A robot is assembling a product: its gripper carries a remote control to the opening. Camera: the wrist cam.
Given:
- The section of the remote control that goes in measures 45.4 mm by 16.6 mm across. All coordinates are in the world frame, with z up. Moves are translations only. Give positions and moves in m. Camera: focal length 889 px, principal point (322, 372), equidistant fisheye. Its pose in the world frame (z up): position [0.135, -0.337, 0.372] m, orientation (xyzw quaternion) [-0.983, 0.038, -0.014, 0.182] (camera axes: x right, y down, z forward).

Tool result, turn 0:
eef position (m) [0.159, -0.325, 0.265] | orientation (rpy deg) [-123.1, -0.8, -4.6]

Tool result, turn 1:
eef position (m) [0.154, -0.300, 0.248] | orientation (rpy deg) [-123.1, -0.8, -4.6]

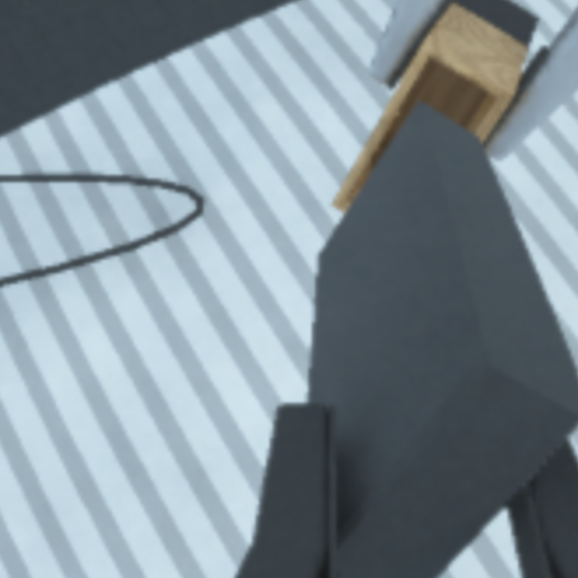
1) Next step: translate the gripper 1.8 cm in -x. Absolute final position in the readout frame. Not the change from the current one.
[0.136, -0.300, 0.248]
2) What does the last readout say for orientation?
[-123.1, -0.8, -4.6]
